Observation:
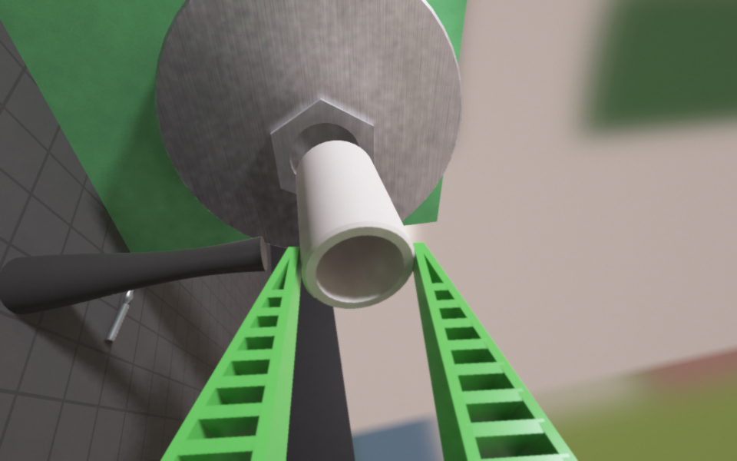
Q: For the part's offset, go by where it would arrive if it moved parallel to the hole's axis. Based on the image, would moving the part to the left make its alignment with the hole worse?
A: No
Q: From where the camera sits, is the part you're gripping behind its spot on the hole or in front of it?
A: In front
